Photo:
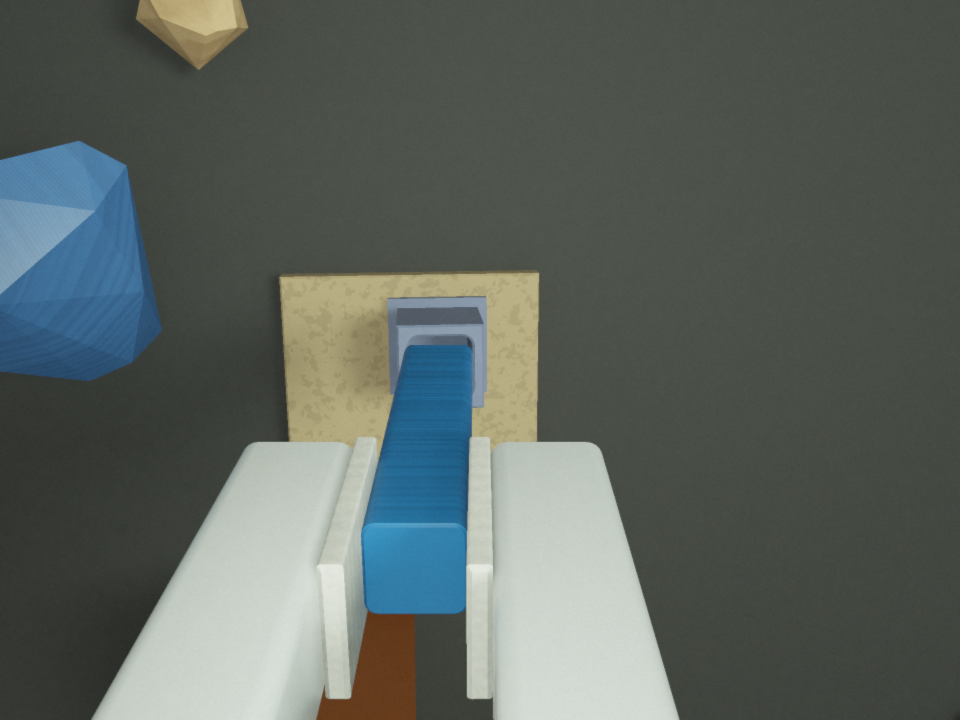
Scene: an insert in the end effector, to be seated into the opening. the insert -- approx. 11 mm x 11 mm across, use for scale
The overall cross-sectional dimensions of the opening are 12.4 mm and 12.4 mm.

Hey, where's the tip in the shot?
x=438, y=376
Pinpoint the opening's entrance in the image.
x=440, y=367
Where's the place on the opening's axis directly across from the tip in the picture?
x=446, y=410
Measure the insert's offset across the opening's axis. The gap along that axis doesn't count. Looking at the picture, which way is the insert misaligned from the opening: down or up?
Up
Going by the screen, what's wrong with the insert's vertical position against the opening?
It's high
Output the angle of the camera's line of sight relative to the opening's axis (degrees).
15 deg
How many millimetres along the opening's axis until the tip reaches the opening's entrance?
Can't tell exactly from nearly end-on: roughly 22 to 40 mm. A side view would help.
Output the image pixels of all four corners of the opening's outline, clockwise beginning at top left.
x=408, y=337, x=472, y=336, x=472, y=397, x=409, y=399
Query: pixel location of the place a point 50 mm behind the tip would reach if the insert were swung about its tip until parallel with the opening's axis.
x=453, y=496
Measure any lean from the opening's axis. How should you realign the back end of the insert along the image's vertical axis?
Tilt it up
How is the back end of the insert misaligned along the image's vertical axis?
Tilted down
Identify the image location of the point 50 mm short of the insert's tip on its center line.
x=419, y=535
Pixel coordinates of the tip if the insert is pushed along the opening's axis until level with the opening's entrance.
x=434, y=338
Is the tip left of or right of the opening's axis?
Left
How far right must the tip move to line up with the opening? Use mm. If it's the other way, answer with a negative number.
1
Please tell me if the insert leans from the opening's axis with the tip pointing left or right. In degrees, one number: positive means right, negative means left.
4
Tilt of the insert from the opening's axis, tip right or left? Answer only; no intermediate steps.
Right
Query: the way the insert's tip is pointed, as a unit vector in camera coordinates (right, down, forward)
[0.00, -0.34, 0.94]
